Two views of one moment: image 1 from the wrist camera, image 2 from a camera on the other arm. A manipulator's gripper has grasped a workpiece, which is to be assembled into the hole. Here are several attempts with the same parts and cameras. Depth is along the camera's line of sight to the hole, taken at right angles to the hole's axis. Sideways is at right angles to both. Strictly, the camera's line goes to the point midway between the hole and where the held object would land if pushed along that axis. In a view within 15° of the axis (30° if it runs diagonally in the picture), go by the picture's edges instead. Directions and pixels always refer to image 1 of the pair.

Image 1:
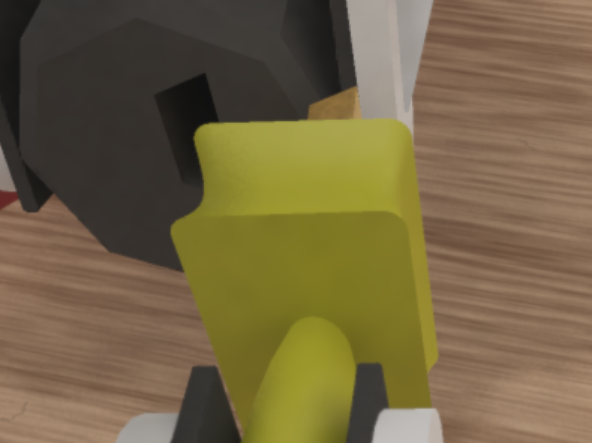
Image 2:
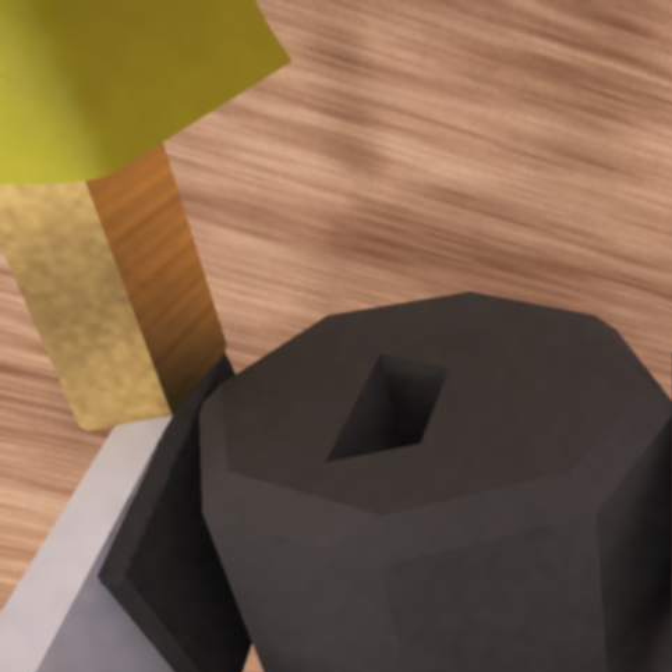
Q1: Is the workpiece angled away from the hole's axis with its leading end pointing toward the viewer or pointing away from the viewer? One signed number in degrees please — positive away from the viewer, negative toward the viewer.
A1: -1.5
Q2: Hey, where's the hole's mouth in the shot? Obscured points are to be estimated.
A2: (196, 140)
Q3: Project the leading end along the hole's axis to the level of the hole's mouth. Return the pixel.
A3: (344, 133)

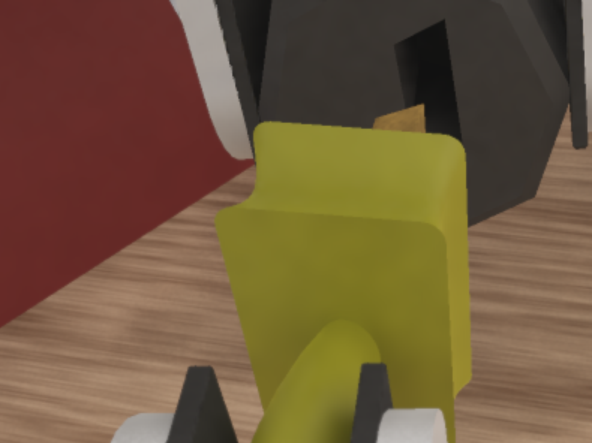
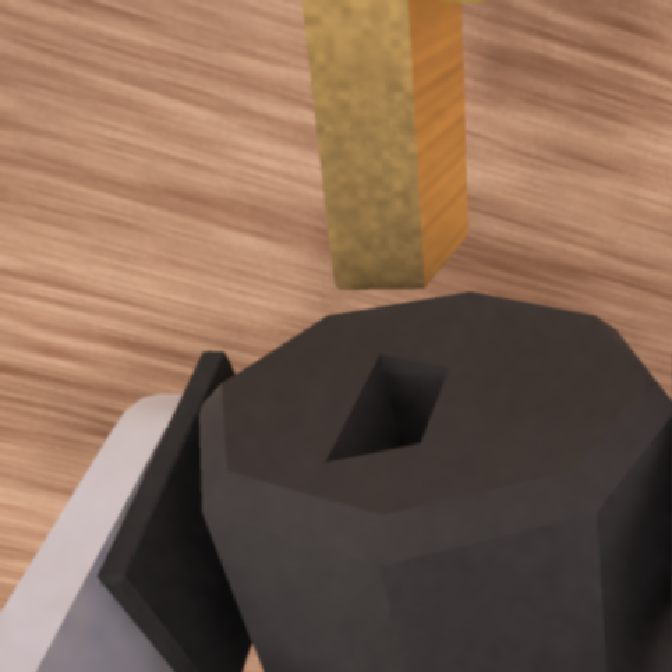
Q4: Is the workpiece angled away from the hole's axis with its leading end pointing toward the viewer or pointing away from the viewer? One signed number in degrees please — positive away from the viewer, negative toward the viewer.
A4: -3.3
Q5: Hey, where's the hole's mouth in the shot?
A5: (428, 89)
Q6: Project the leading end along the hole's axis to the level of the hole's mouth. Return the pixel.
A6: (410, 111)

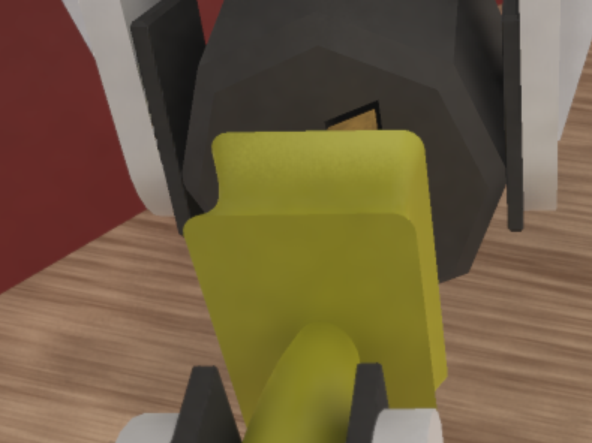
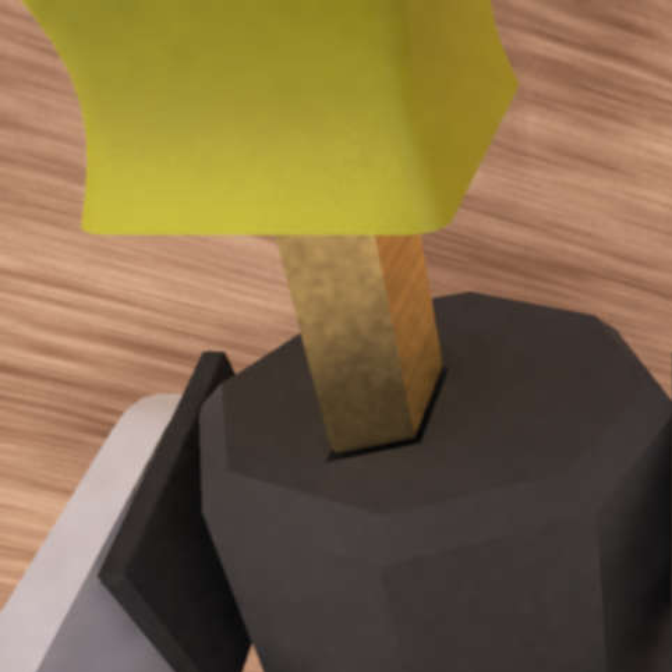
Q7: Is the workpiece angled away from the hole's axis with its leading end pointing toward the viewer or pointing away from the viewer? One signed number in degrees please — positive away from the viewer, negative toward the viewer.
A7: 0.0
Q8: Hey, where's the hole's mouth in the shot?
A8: (360, 166)
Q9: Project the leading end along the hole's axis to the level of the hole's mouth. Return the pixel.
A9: (360, 166)

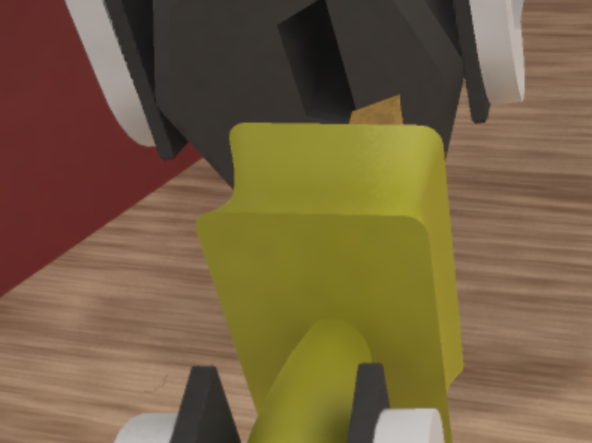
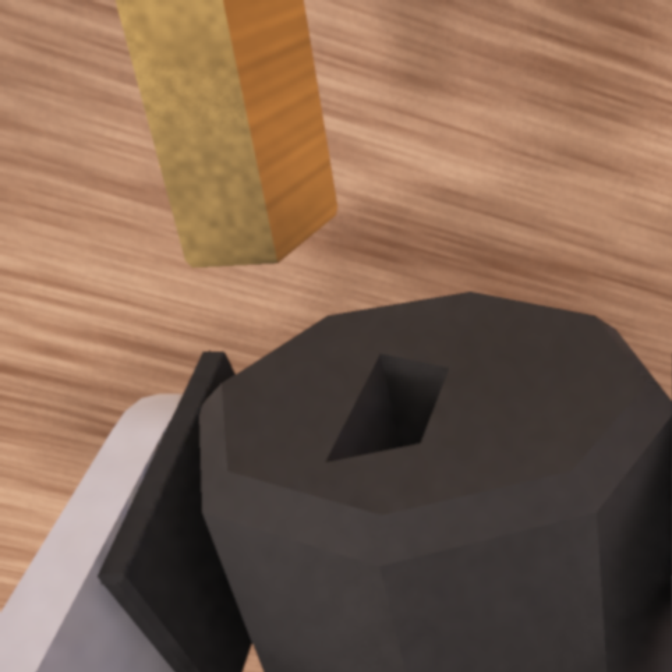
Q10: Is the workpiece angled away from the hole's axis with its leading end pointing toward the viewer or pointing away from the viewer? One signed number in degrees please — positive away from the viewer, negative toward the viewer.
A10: -2.5
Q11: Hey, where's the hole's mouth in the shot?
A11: (317, 68)
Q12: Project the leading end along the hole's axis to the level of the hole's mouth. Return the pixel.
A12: (392, 97)

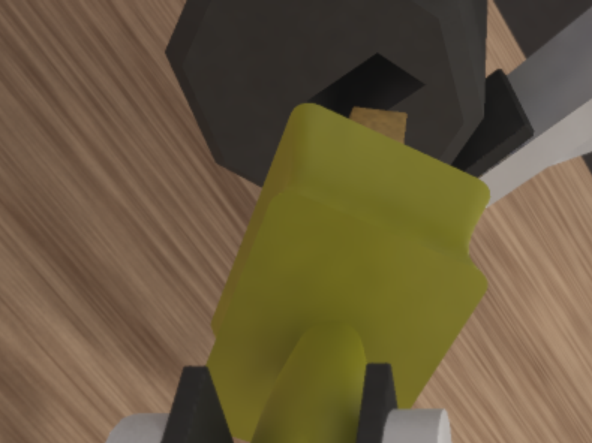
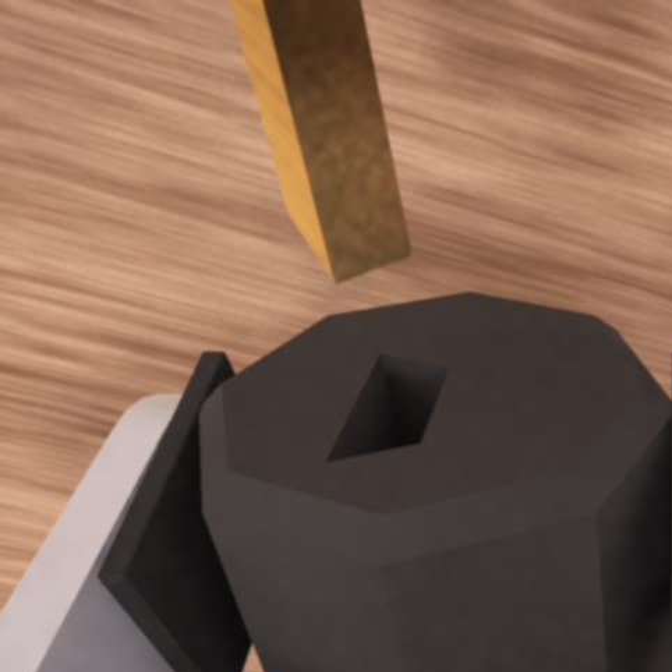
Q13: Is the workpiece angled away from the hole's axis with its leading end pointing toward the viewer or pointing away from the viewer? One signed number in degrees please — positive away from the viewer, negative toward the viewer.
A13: -2.3
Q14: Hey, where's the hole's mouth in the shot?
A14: (358, 98)
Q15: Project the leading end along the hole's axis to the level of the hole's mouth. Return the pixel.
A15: (370, 90)

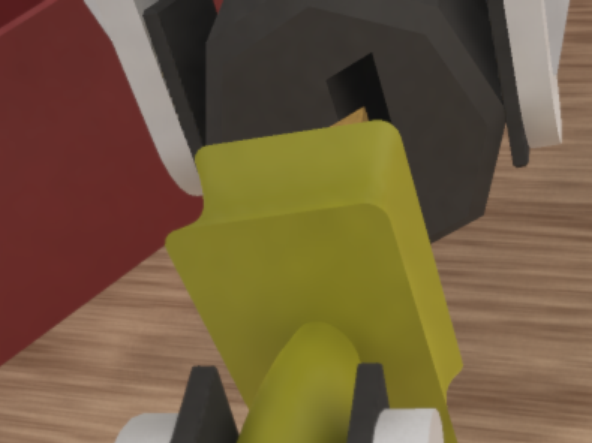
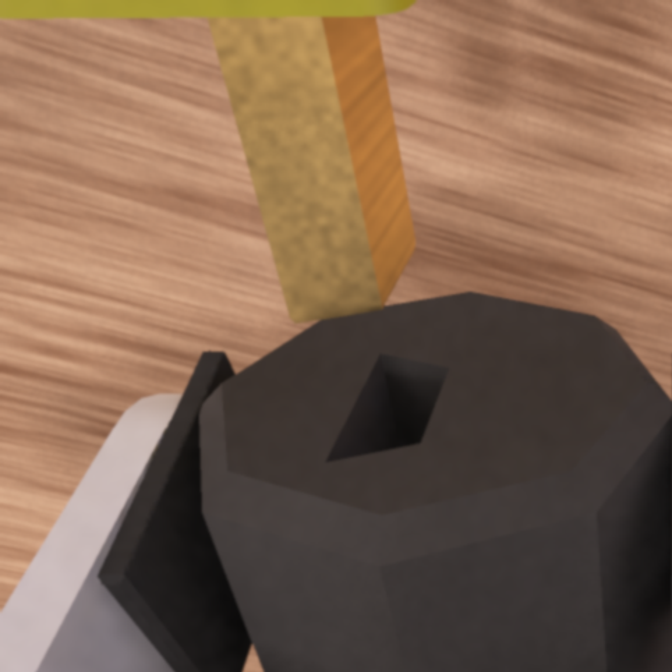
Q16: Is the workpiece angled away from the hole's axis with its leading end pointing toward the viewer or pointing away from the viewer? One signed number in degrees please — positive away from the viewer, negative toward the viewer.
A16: 0.1
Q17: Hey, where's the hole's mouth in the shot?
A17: (364, 120)
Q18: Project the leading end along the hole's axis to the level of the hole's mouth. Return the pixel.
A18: (368, 119)
